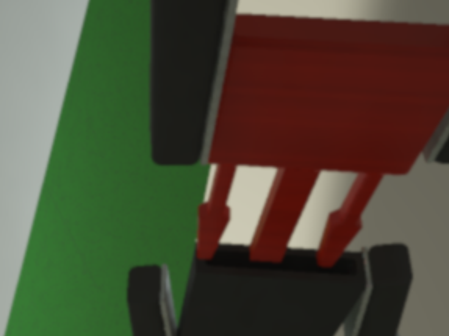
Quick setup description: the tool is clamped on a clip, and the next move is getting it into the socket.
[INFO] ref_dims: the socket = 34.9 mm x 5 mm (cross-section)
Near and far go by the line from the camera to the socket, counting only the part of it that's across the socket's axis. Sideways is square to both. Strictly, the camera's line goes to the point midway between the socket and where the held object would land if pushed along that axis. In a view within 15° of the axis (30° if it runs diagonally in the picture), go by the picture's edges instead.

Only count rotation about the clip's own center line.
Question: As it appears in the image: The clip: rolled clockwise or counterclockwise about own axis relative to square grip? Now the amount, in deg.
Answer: 4° clockwise
